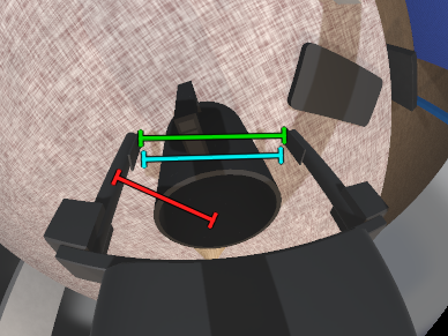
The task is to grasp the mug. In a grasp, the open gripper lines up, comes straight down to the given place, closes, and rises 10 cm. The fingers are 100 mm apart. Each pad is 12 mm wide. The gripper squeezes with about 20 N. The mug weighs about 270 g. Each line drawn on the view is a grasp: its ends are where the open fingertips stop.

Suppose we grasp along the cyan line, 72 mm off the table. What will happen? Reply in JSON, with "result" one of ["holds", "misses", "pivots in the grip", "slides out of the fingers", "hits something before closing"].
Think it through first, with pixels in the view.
Open fingertips: (143, 159) and (280, 155)
Way in: clear.
The fingers overlap it by 32 mm from their tips.
Width at the pads: 73 mm
Once gripped, the pads press on it about 30° from head-on.
Weight: about 270 g
Center of mass: (208, 159), 22 mm horizontally from the middle of where it's gripped
The pads can hold that.
Answer: {"result": "holds"}
